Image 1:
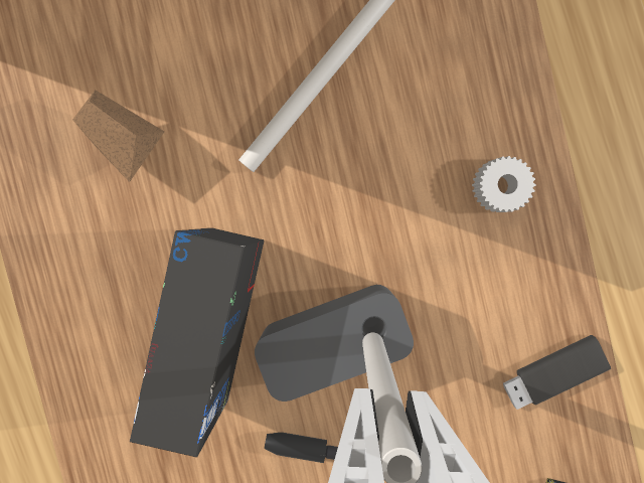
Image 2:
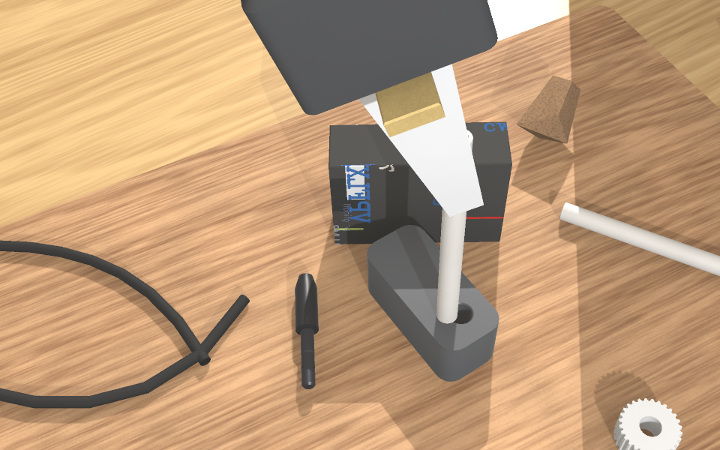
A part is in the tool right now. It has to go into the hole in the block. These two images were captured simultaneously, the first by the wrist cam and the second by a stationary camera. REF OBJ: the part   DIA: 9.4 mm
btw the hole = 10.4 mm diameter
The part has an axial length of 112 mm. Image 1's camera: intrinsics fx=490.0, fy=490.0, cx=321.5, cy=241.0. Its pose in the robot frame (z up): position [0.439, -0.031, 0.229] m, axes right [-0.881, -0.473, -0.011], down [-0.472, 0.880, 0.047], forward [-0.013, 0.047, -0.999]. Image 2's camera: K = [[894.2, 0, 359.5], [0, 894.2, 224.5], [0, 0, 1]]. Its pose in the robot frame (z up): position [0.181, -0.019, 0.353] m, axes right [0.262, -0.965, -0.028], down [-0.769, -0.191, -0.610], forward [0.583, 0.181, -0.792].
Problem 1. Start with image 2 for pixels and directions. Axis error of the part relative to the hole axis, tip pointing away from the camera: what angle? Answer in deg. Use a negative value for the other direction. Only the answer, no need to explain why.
-2

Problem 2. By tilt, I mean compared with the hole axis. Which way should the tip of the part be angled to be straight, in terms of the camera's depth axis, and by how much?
Away from the camera, 2°

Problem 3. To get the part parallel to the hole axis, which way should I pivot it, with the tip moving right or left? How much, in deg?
1 deg left
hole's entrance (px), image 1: (374, 328)
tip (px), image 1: (372, 342)
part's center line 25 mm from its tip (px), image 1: (376, 358)
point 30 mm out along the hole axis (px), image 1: (381, 346)
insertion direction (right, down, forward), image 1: [0.01, -0.05, 1.00]
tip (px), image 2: (446, 314)
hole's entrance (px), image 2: (460, 313)
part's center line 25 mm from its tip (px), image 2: (449, 281)
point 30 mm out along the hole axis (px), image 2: (465, 275)
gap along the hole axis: 0 mm
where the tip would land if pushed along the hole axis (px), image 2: (446, 315)
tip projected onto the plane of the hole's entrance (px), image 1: (372, 342)

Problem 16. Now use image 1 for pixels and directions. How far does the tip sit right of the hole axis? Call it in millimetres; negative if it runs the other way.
-1
